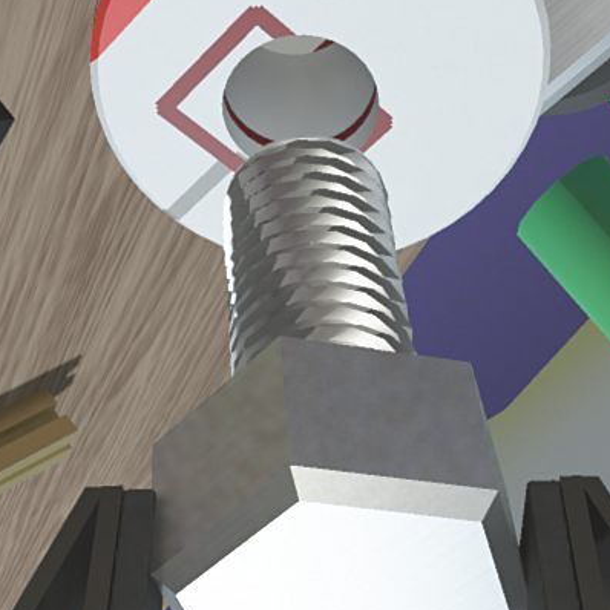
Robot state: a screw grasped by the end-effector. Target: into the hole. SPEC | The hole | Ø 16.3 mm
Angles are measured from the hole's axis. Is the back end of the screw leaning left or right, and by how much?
Right, 2.1°

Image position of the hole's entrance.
(300,107)

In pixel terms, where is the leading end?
(305,202)

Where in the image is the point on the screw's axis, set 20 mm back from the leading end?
(320,339)

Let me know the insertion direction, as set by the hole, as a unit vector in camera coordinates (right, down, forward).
[-0.03, -0.74, 0.68]

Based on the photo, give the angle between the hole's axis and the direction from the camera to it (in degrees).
31.9

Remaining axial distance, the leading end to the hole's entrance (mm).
17 mm

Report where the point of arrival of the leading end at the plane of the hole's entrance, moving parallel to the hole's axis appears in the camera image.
(300,107)

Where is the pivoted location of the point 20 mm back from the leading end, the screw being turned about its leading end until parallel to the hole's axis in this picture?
(311,340)

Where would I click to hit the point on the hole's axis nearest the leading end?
(304,201)
